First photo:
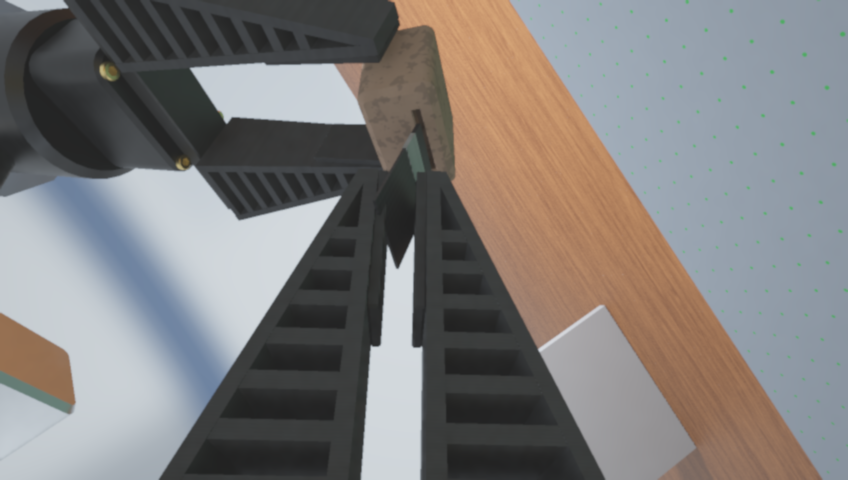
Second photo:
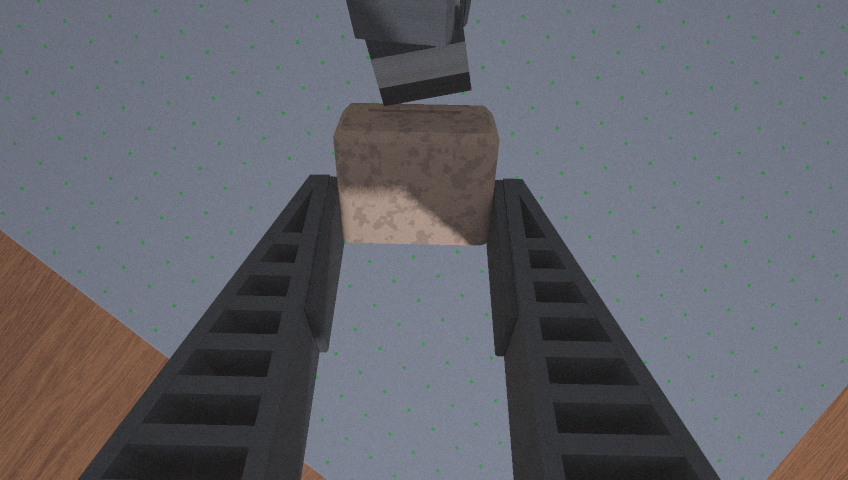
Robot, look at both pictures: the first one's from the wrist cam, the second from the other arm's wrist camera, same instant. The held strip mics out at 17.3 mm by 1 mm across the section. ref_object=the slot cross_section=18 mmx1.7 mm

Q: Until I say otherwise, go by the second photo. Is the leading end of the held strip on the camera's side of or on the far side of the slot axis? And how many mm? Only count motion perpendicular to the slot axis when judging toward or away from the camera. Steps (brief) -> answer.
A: The second photo: tip at (427,97), slot at (415,110)
The first photo: tip at (426,157), slot at (424,141)
Let g be the gap along the axis, d the offset away from the second photo's camera, and s the offset to the right in the second photo
s ≈ 2.2 mm
In the second photo it looks 2.5 mm out along the axis: 0.93 g + 0.36 d = 2.5
In the first photo it looks 0.4 mm across the axis (right is positive): 0.97 d + 0.23 s = 0.4
Solving: g = 2.7 mm, d = -0.1 mm
Answer: camera's side, 0.1 mm
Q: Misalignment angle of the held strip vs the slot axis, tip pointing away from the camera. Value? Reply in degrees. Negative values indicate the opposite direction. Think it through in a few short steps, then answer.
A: If it were straight, the held strip would be seen about 71° from end-on
It's seen about 57° from end-on
Its tail end leans 71 - 57 = 14° towards the camera, so its tip points away from the camera
Answer: 14
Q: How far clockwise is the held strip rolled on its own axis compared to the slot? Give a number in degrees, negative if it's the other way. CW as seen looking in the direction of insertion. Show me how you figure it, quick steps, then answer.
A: Across its tip, its midline runs from (384,104) to (471,88)
Matched to the slot, that would run from (384,104) to (471,89)
So it's rolled about 2° counterclockwise
Answer: -2
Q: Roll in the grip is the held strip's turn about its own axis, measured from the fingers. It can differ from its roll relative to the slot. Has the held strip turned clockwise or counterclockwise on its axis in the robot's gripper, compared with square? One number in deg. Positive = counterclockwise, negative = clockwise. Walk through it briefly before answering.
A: Across its tip, its midline runs from (384,104) to (471,88)
Square in the fingers, that would run from (385,98) to (471,95)
So it's rolled about 15° counterclockwise
Answer: 15
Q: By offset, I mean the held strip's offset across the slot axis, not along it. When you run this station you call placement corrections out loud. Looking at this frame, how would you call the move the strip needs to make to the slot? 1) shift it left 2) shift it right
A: 1
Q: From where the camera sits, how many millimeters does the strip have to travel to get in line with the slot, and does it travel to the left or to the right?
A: 2.2 mm, to the left
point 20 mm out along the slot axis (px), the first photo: (424,207)
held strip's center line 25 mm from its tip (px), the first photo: (390,227)
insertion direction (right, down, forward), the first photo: [0.01, -0.78, 0.62]
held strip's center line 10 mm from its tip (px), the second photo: (417,49)
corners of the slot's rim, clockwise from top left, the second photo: (370,107), (461,109), (461,112), (369,110)
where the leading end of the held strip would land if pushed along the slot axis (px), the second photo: (426,110)
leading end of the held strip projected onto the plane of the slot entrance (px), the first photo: (426,149)
